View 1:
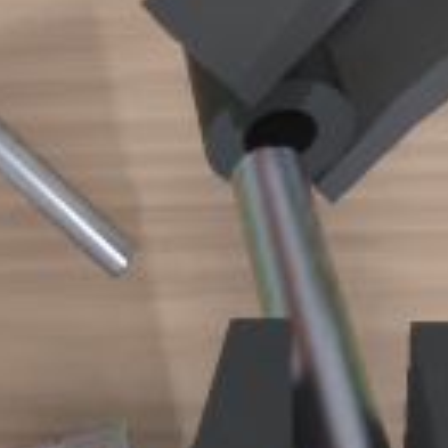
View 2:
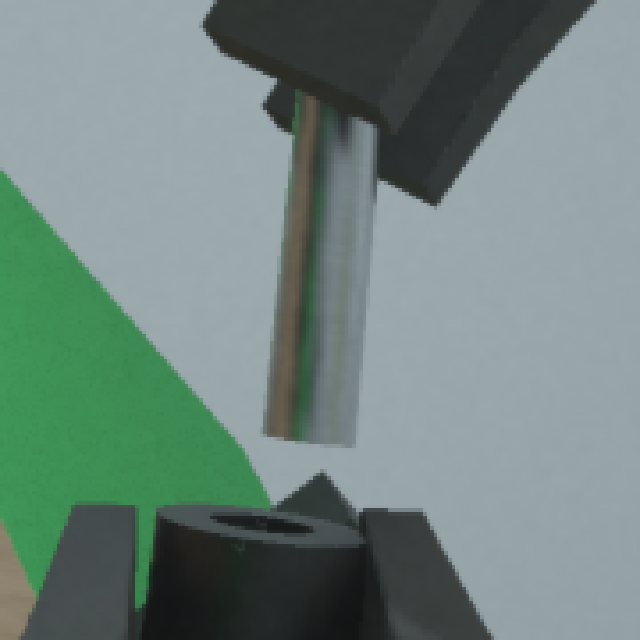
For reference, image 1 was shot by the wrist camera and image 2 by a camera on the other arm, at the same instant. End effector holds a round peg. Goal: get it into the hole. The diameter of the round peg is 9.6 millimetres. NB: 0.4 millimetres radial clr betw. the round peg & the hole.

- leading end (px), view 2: (308, 440)
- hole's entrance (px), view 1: (280, 136)
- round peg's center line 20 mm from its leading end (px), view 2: (326, 243)
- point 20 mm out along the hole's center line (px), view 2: (283, 317)
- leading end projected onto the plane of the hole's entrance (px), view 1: (255, 126)
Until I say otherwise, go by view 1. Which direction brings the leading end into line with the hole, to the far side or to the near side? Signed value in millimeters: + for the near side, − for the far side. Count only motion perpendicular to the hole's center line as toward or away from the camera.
-3
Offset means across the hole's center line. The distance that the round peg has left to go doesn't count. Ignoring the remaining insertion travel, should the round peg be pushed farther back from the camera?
Yes.
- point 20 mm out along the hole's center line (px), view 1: (315, 257)
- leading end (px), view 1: (267, 172)
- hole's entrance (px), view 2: (261, 523)
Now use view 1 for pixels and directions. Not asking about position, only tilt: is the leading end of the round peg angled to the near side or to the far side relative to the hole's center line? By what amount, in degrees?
0 degrees
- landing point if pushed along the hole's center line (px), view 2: (300, 525)
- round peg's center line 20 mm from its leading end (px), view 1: (303, 307)
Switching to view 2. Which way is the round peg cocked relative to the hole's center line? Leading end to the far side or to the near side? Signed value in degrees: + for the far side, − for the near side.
0
